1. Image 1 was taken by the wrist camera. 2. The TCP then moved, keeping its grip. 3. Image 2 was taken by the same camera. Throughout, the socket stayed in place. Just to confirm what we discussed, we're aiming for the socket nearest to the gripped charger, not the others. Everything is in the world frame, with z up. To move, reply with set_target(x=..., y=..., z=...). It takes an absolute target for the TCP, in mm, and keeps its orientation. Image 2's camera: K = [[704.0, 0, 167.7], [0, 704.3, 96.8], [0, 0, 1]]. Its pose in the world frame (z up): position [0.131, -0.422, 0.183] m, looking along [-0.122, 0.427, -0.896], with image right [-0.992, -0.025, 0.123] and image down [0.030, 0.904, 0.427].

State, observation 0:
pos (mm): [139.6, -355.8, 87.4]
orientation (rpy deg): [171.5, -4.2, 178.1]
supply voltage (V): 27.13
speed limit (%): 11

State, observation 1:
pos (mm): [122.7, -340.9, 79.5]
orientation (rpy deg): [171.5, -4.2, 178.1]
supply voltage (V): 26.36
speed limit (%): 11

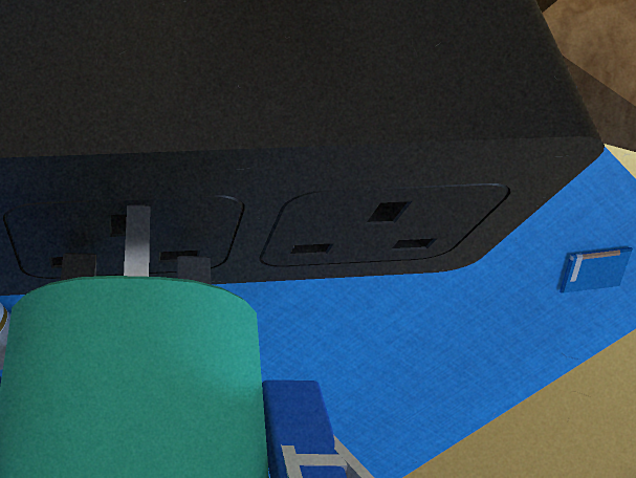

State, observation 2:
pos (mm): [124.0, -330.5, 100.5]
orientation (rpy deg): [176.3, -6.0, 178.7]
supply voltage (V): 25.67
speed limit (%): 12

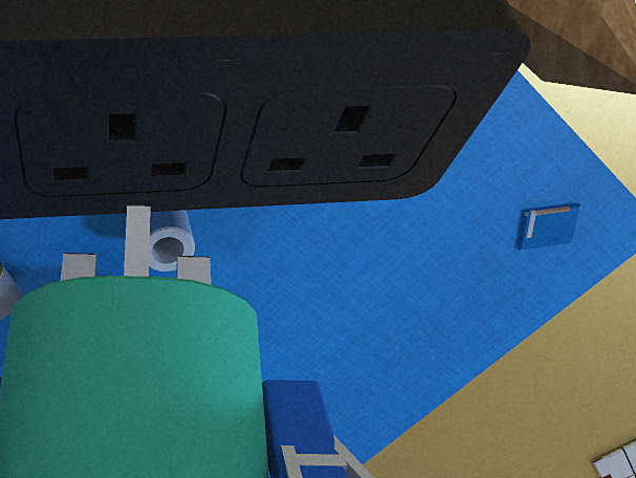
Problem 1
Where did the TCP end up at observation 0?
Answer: [139.6, -355.8, 87.4]

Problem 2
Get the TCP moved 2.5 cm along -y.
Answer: set_target(x=124.0, y=-355.5, z=100.5)
